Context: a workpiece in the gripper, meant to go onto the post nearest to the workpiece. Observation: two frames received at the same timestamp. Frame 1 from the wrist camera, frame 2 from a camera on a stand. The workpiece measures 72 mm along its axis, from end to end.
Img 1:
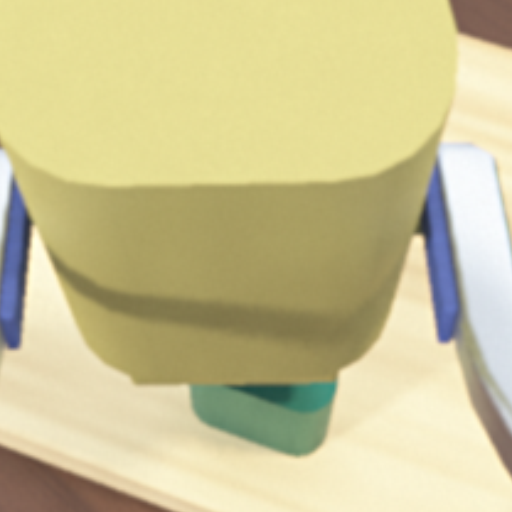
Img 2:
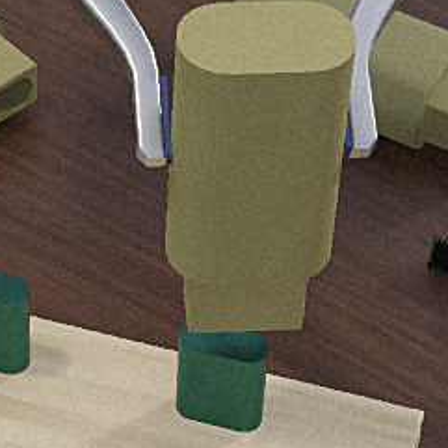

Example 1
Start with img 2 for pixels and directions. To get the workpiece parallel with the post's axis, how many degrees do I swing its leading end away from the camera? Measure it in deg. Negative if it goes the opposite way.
2

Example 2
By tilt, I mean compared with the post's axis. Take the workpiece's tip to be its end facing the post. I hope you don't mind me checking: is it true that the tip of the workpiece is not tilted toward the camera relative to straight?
No

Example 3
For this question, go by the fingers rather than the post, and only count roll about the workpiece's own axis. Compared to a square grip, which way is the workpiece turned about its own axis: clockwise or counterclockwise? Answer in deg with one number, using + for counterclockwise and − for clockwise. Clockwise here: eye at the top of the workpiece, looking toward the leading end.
0

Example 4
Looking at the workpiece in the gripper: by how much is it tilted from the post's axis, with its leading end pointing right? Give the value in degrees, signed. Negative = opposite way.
0

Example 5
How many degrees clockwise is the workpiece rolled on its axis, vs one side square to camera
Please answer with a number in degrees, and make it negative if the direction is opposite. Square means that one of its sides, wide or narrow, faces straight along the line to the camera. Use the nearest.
-10

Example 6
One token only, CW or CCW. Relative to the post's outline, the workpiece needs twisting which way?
CW
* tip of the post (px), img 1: (261, 362)
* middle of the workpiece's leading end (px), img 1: (233, 329)
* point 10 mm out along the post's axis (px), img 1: (262, 337)
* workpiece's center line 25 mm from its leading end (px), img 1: (230, 260)
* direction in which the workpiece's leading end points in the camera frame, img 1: [0.03, 0.49, 0.87]
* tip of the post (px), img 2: (223, 341)
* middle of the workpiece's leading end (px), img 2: (242, 309)
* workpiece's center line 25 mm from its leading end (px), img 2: (250, 221)
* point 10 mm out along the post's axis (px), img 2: (225, 309)
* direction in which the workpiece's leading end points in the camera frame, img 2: [-0.02, 0.72, 0.69]
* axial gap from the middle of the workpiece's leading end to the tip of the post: 10.7 mm
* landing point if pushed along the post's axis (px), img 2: (239, 343)
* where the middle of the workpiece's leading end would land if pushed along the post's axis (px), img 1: (234, 356)
